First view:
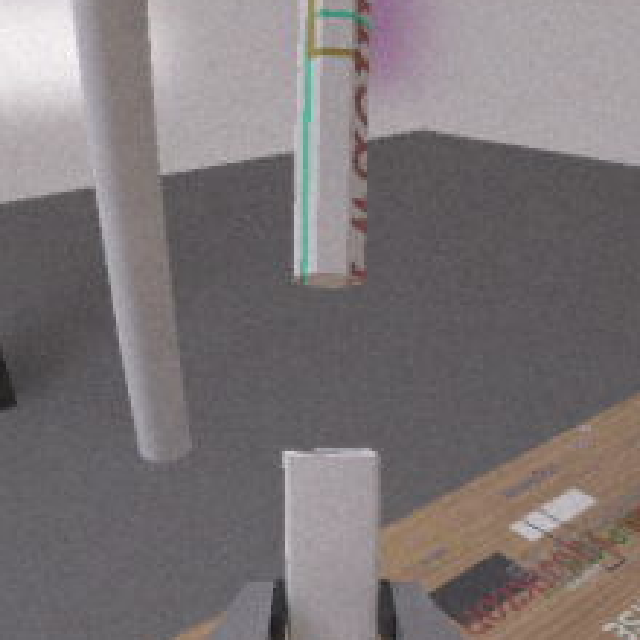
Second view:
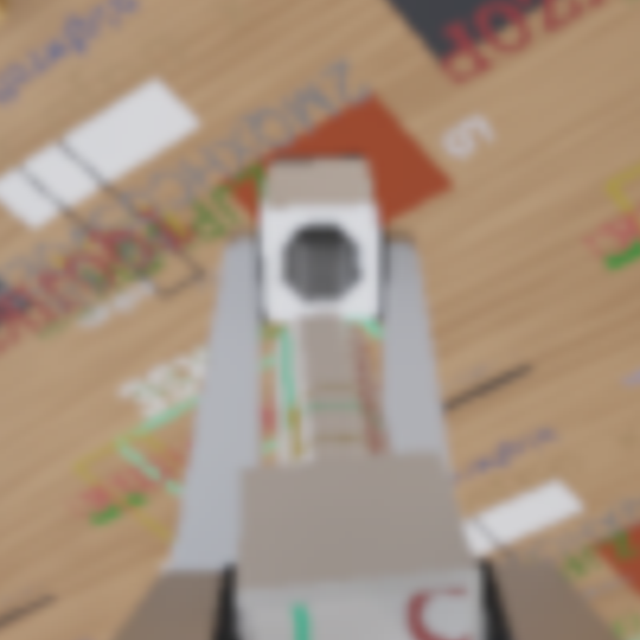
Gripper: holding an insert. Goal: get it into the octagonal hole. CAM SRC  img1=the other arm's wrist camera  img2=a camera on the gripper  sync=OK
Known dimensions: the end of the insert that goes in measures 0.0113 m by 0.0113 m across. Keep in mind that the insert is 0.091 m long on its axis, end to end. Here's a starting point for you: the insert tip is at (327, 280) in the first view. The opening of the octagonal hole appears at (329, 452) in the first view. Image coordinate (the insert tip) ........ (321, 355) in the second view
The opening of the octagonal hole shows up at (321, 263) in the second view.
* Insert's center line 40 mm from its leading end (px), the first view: (333, 28)
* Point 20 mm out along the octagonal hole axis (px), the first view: (328, 338)
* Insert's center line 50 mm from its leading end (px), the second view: (340, 494)
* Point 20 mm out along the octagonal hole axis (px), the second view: (321, 299)
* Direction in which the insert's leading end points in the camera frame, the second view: [-0.07, -0.29, 0.96]
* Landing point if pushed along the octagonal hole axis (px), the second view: (320, 296)
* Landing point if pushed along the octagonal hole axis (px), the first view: (329, 454)
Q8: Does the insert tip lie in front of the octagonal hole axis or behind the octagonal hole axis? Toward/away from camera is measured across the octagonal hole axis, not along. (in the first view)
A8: In front
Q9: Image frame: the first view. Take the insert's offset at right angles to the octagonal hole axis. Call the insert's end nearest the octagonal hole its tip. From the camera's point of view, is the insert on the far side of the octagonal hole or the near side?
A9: The near side
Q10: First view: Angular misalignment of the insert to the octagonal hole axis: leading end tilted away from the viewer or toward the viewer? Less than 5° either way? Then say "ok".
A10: ok
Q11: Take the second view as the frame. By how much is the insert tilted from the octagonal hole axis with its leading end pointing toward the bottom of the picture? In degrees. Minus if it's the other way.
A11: 1
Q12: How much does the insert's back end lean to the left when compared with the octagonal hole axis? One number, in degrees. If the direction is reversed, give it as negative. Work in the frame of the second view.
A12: -2
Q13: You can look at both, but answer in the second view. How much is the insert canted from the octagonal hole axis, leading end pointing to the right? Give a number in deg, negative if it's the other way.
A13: -2
